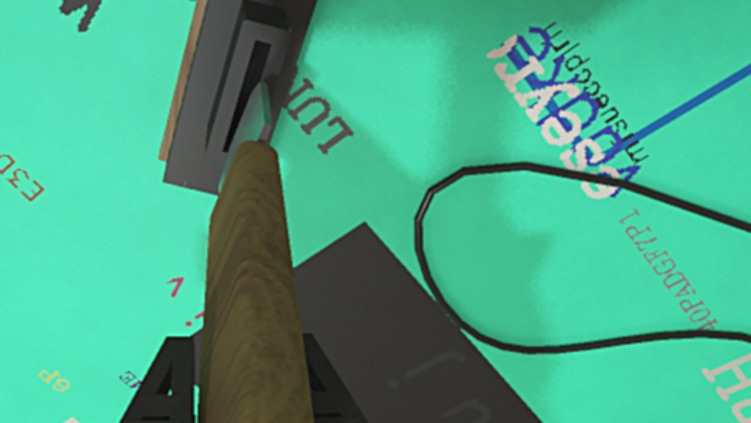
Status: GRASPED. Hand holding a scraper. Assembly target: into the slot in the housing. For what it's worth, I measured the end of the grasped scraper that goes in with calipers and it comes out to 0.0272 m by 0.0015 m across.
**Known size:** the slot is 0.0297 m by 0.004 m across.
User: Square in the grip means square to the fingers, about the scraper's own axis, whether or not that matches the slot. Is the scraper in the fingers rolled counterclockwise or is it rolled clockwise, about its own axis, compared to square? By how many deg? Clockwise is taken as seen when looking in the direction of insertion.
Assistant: Clockwise, 21°
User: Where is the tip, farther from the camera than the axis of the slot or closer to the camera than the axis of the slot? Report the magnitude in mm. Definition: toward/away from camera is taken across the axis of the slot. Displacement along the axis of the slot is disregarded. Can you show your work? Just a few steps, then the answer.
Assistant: Tip at [241, 122], slot at [245, 100]
Gap along the axis ≈ 5.5 mm
Pushed straight in, it lands at [241, 113]
Its miss has a component of 13.5 px farther from the camera
Scale that way ≈ 3.84 px/mm
Offset = 13.5 / 3.84 = 3.5 mm
Answer: Farther, 3.5 mm
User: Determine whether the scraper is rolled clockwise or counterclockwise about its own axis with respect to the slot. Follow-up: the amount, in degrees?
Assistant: Clockwise, 4°
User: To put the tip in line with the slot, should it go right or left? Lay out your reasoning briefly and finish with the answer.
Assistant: Tip at [241, 122], slot at [245, 100]
Gap along the axis ≈ 5.5 mm
Pushed straight in, it lands at [241, 113]
Its miss has a component of 4.8 px left
Scale that way ≈ 4.09 px/mm
Offset = 4.8 / 4.09 = 1.2 mm
Answer: Right
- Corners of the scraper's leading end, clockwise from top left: [251, 92], [254, 93], [231, 150], [229, 149]
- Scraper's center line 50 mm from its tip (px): [244, 233]
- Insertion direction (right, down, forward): [0.03, -0.49, 0.87]
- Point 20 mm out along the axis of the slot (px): [247, 132]
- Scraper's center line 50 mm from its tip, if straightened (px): [244, 233]
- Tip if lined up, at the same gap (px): [246, 108]
